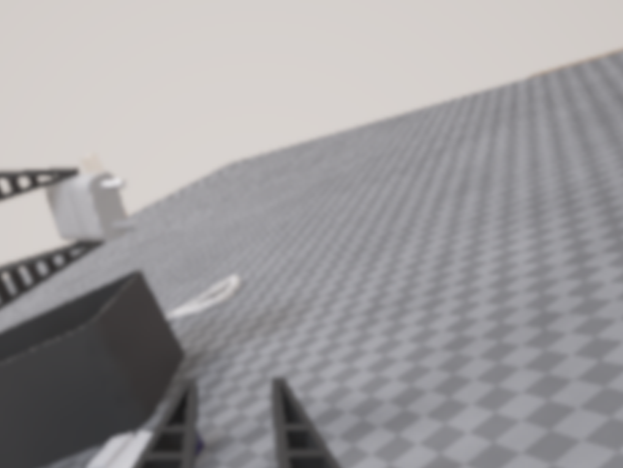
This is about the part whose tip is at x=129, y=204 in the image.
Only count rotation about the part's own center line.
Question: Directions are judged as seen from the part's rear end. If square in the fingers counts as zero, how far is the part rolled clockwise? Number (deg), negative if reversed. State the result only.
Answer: -6.3
